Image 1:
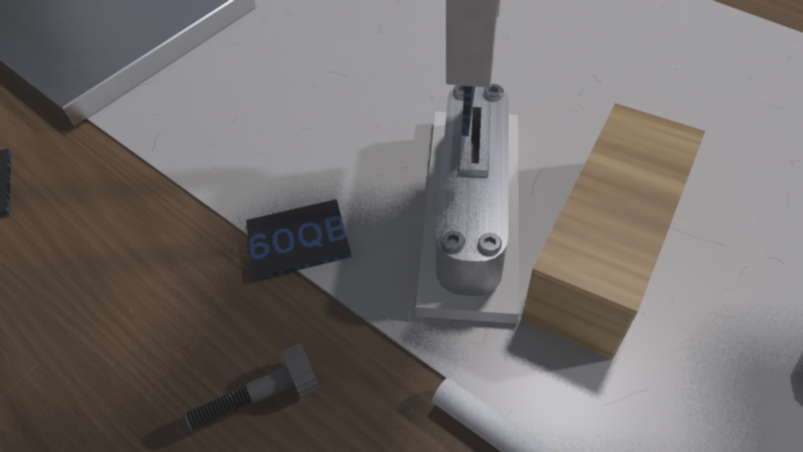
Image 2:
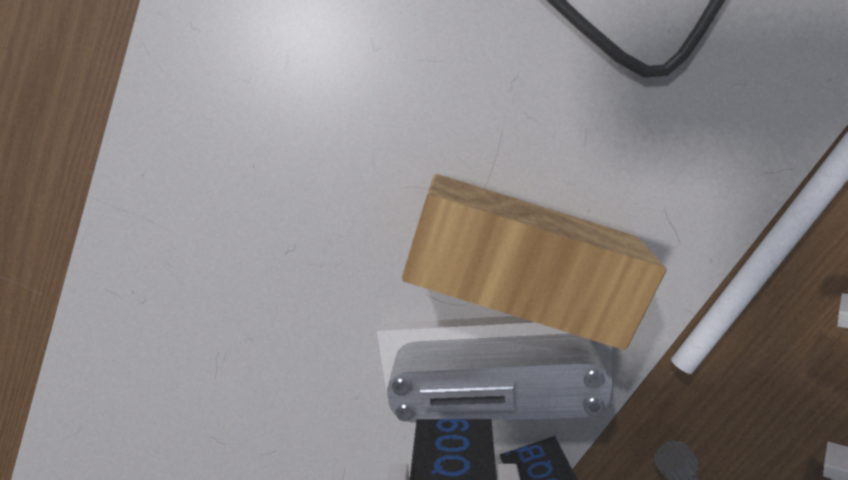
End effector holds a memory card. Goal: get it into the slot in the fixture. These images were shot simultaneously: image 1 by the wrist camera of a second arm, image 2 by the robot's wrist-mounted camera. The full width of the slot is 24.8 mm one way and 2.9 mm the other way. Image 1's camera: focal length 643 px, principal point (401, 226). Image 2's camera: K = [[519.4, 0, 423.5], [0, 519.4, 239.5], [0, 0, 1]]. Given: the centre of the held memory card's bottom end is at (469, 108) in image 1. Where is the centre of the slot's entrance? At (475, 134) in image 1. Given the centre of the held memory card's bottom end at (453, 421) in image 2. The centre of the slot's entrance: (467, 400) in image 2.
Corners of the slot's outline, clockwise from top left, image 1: (472, 106), (481, 107), (479, 163), (469, 163)
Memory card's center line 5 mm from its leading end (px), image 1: (469, 96)
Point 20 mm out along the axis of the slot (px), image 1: (479, 86)
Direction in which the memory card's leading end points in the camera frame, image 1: [0.05, 0.57, 0.82]
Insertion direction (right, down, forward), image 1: [0.04, 0.59, 0.81]
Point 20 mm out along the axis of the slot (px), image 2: (466, 443)
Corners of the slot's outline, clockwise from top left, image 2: (429, 398), (505, 395), (505, 403), (430, 405)
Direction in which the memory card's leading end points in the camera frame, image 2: [0.06, -0.33, 0.94]
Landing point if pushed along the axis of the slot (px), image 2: (454, 407)
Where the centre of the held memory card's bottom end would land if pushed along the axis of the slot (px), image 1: (468, 123)
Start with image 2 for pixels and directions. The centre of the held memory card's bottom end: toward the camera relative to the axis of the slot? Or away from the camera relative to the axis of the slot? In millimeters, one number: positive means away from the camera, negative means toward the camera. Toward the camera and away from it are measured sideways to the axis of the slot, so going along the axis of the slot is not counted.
3.1
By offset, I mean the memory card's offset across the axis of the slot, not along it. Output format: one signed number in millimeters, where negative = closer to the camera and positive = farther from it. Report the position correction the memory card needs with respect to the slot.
-3.1
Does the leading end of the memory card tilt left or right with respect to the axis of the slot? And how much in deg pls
1.6 deg left
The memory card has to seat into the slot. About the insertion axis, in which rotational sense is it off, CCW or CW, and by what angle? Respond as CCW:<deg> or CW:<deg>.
CW:3.5
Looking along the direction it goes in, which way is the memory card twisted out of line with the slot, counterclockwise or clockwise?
It's twisted 3.5° clockwise out of line.
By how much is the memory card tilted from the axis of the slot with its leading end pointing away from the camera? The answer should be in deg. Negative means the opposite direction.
0.1
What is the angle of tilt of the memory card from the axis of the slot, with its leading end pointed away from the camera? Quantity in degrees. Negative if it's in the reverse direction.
0.1
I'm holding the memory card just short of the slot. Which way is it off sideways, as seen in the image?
Left.
